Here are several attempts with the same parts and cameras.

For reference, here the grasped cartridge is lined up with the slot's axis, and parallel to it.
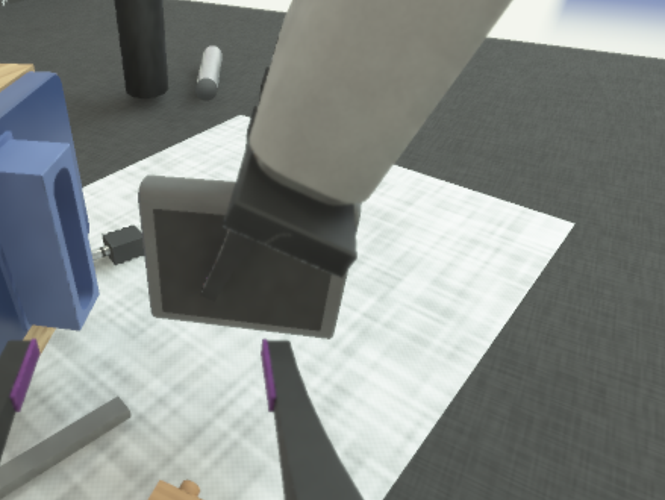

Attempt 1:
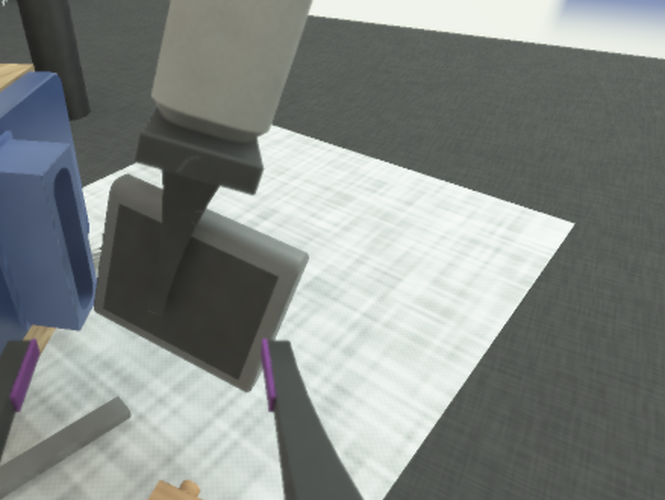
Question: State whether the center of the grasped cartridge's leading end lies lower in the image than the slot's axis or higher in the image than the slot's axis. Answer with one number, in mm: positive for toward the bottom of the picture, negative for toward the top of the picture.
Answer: -0.3
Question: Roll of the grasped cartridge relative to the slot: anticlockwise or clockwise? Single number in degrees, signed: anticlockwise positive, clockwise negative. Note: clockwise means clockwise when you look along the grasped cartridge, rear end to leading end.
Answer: -10

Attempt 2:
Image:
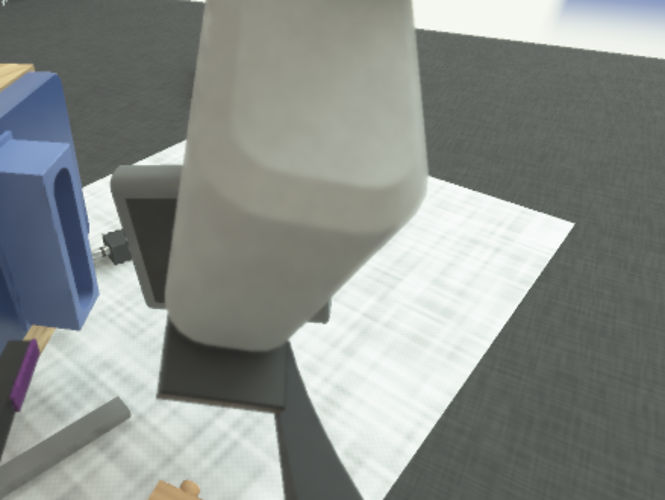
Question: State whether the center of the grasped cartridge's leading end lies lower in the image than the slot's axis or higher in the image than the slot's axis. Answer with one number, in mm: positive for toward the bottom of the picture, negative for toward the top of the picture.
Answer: -2.8
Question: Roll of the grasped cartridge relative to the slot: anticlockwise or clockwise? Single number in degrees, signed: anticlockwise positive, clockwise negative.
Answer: +1

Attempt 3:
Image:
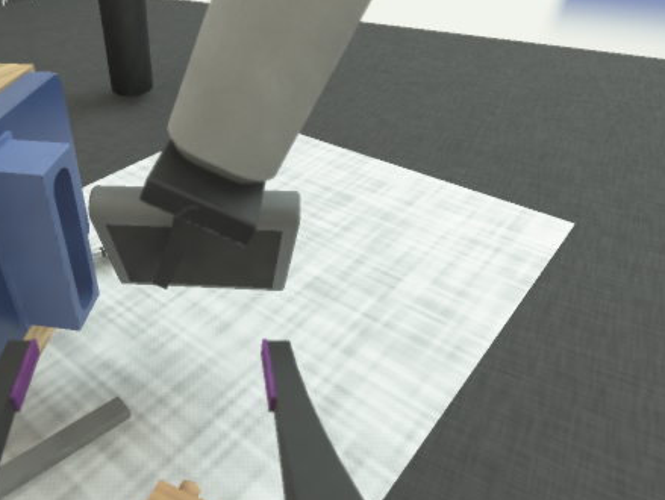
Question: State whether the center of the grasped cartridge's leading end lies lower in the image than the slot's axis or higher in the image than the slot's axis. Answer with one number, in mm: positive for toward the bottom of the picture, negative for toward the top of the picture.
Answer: -2.8
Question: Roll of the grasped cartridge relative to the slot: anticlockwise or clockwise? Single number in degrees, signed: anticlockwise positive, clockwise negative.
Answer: +25

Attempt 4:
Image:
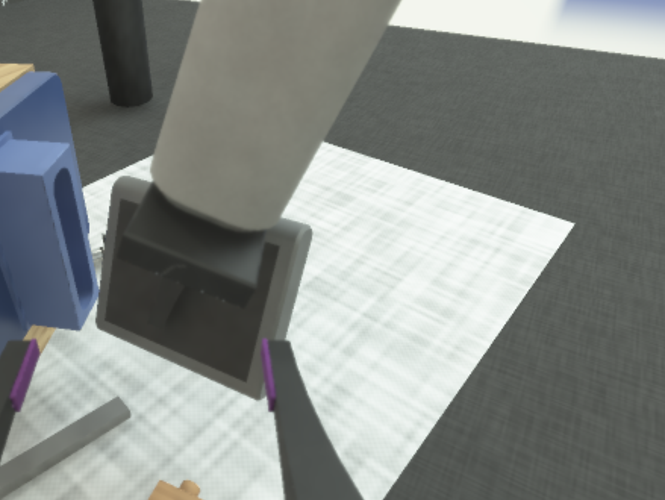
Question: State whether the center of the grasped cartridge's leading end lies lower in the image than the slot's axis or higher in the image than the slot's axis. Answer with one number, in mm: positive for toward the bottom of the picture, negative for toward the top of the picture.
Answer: +2.5
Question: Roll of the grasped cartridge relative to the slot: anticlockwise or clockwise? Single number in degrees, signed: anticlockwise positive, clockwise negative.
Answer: -25

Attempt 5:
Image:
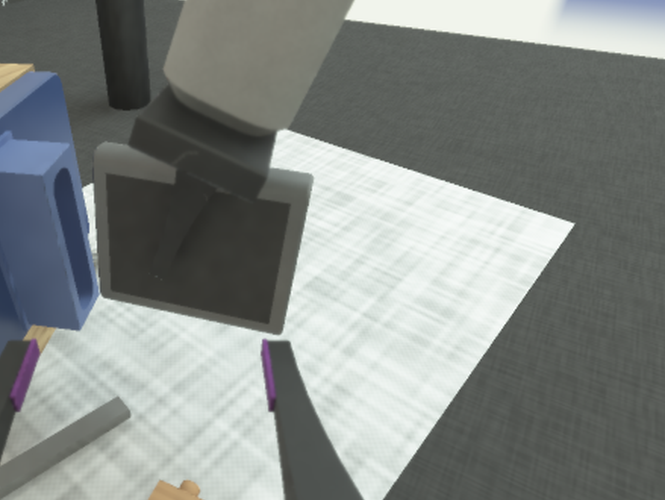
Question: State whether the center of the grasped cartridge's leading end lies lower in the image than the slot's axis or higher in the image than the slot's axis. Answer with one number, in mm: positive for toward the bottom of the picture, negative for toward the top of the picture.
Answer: -7.7
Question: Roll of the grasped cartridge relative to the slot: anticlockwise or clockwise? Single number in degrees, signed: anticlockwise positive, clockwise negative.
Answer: -7

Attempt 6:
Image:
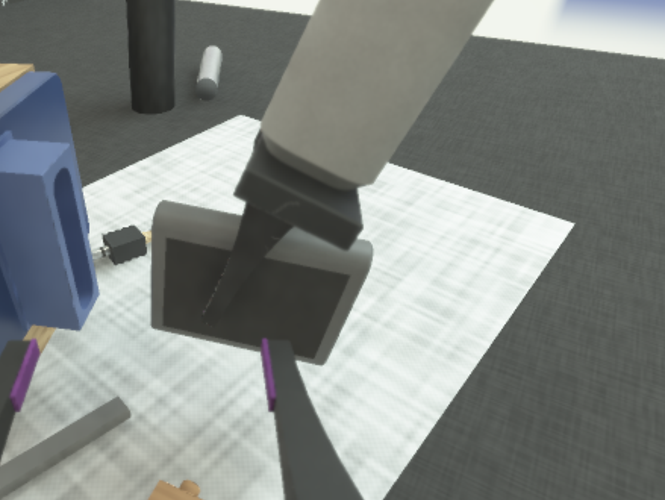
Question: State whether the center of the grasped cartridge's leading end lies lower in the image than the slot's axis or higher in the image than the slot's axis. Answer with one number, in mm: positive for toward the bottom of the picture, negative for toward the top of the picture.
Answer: +6.0
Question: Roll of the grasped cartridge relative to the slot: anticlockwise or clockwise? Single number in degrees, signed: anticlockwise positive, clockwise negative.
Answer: +6

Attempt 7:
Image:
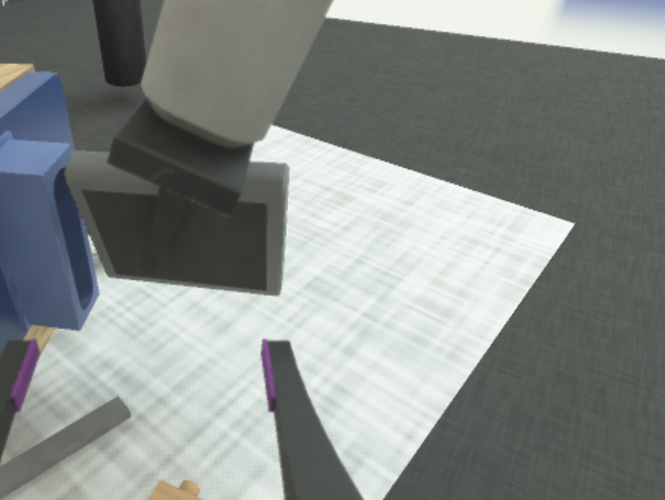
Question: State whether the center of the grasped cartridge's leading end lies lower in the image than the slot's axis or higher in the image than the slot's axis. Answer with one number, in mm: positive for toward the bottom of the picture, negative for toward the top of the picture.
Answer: -9.0
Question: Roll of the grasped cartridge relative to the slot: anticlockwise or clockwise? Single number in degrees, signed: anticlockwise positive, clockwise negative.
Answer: +15
